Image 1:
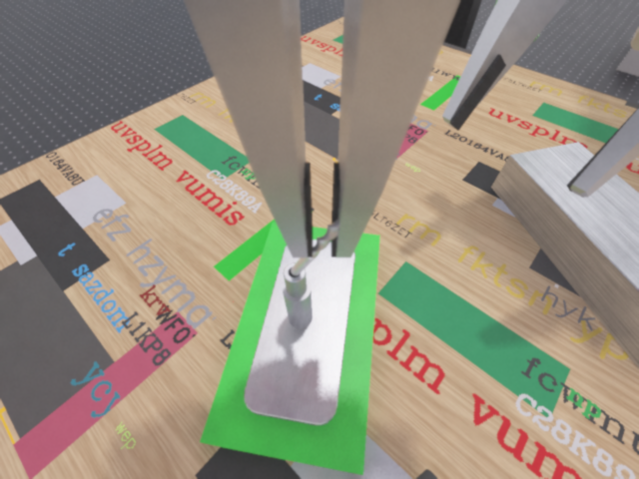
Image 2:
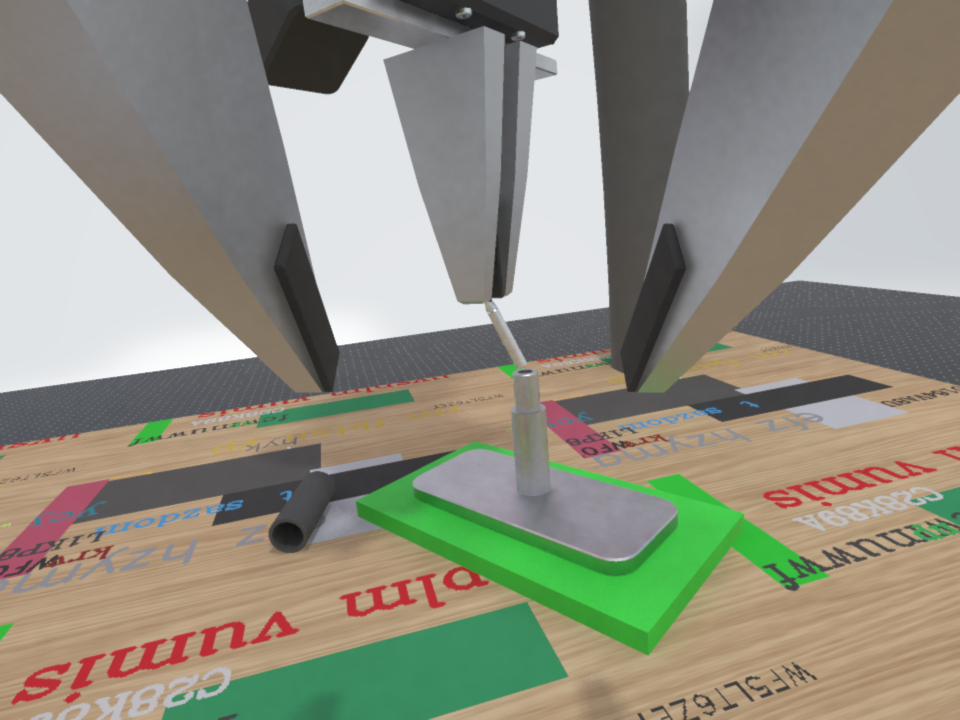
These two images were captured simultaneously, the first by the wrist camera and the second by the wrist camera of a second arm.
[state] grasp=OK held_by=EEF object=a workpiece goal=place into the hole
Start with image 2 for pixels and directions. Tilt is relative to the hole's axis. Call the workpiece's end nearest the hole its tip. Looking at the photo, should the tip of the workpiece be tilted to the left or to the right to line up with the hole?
To the left.

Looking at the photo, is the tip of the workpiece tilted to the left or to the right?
To the right.

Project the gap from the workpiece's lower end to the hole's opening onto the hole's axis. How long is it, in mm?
2.5 mm

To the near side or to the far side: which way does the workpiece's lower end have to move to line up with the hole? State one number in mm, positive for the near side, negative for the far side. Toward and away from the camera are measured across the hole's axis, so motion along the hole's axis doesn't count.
-0.3

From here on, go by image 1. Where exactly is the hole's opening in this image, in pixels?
(294,272)

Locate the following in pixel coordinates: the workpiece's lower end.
(295,270)

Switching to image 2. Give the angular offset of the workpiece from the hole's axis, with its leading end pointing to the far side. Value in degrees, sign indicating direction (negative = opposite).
8

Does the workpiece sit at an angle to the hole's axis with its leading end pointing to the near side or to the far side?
Far side

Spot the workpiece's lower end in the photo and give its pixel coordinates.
(522,366)

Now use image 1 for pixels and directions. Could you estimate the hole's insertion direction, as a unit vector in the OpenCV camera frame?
[0.00, 0.60, 0.80]

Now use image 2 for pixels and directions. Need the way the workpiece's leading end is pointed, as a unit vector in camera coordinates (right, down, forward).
[0.46, 0.83, 0.33]

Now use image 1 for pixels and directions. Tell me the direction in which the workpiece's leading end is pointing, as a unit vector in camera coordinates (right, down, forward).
[-0.30, 0.34, 0.89]

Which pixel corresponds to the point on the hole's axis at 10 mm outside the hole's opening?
(292,260)

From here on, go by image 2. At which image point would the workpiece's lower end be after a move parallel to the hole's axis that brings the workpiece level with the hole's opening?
(522,372)

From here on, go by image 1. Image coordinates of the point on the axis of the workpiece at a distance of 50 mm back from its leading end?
(331,230)

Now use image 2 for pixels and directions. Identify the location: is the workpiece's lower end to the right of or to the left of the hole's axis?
Left

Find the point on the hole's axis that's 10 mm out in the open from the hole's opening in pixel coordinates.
(523,347)

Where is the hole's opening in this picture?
(525,371)

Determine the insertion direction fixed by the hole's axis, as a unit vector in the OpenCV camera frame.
[0.09, 0.97, 0.24]

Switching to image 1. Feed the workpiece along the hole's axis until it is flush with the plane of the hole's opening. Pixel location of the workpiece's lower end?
(296,273)

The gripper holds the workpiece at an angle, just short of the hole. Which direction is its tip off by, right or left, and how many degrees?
Left, 15 degrees

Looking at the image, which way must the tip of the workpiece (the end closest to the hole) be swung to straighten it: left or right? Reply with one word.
right
